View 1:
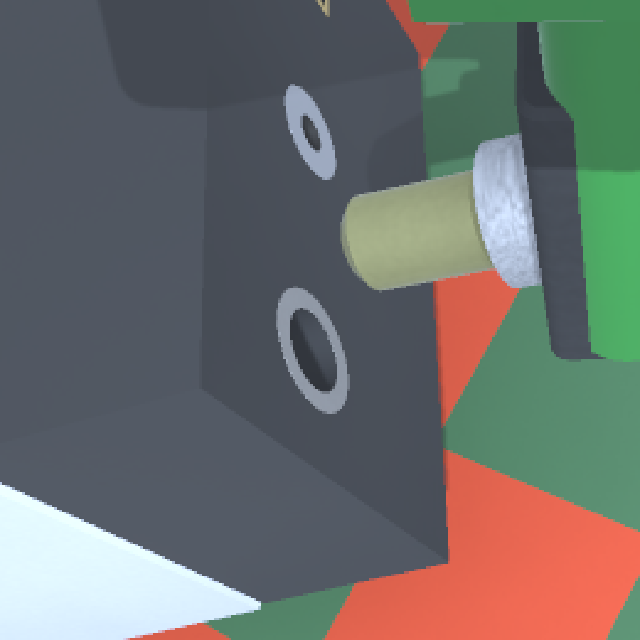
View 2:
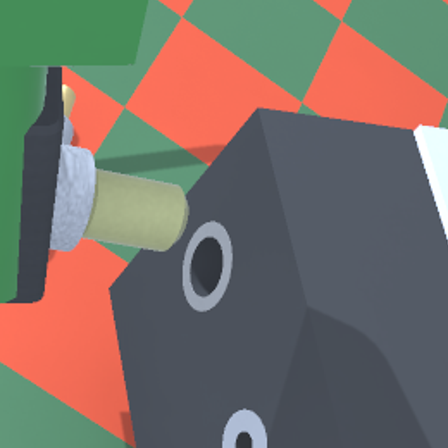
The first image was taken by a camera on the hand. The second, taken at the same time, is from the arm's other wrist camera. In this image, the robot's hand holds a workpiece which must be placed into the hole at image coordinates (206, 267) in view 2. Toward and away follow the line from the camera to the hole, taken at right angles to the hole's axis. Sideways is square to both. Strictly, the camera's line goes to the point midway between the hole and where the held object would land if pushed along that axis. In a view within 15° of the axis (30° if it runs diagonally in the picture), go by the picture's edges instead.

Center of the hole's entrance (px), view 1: (314, 350)
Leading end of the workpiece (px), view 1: (357, 246)
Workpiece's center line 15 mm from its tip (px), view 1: (513, 214)
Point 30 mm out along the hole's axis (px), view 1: (593, 273)
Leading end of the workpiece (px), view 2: (176, 220)
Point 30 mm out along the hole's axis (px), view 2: (13, 254)
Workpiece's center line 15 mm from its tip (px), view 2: (67, 199)
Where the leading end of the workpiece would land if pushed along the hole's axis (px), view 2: (254, 226)
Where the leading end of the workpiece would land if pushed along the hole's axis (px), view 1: (244, 280)
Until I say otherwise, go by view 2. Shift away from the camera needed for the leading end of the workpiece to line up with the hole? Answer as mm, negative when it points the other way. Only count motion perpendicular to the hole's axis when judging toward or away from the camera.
10.0
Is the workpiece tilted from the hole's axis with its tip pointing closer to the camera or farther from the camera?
Closer
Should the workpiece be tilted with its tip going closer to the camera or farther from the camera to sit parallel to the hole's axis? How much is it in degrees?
Farther, 3 degrees
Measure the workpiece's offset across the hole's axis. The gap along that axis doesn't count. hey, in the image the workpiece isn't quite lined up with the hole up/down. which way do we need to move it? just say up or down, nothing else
down
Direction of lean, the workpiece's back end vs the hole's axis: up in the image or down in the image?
Up
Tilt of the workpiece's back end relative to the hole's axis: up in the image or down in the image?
Up
